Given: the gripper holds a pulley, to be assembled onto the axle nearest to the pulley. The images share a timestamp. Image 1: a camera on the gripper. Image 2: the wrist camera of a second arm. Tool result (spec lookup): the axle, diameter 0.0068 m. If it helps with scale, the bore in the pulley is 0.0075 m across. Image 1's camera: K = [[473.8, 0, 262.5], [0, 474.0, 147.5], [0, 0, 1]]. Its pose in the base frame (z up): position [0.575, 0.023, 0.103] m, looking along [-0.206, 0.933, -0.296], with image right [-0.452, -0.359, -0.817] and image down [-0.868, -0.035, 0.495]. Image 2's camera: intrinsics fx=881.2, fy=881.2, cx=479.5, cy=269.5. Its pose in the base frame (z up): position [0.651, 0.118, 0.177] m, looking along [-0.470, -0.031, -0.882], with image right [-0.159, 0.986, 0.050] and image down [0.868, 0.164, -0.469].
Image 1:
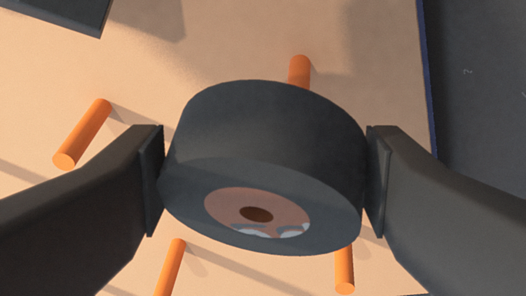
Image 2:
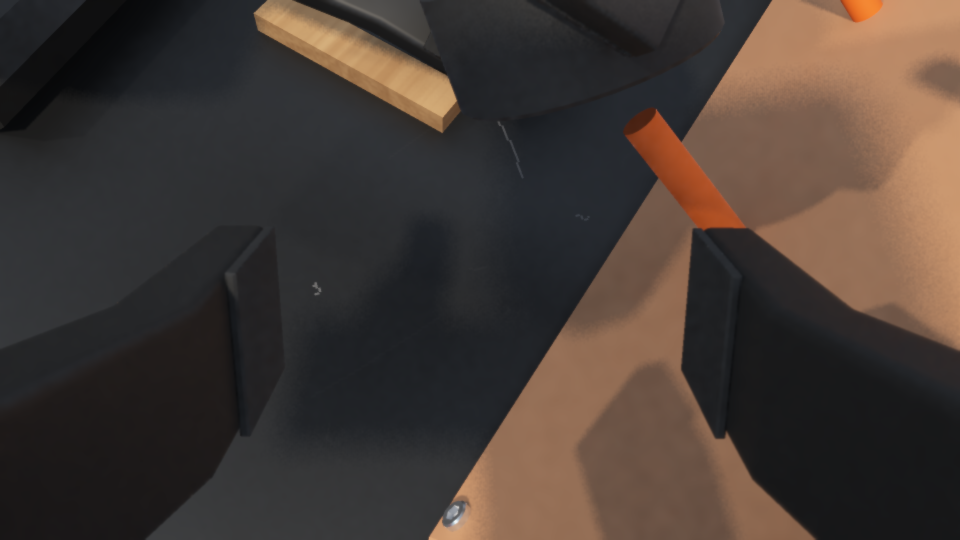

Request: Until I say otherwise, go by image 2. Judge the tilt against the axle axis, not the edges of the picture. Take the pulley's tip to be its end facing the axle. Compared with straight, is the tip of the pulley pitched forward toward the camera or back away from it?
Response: The tip is pitched forward toward the camera.
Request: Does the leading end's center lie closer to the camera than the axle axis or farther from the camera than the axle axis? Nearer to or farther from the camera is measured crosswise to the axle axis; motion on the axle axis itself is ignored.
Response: Closer
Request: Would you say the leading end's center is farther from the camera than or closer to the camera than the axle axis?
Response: Closer
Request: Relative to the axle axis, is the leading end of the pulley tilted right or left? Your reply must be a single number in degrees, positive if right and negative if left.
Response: -20
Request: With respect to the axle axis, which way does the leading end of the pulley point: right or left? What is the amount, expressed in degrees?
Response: Left, 20°
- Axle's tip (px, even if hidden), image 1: (295, 119)
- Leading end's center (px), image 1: (272, 141)
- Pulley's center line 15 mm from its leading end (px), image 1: (260, 197)
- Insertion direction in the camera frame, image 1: [0.10, -0.59, 0.80]
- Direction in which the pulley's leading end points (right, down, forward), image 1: [0.19, -0.82, 0.54]
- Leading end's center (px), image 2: (588, 67)
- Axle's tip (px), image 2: (639, 121)
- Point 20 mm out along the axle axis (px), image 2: (570, 32)
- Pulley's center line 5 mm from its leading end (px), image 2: (579, 37)
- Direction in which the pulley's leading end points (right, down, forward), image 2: [0.34, 0.86, 0.38]
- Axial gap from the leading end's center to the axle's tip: 15.1 mm
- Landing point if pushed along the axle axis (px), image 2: (642, 135)
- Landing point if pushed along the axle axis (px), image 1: (277, 107)
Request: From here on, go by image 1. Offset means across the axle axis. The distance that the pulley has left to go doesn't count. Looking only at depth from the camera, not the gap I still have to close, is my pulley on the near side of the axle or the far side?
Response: It's on the near side.
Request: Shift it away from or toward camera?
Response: Away
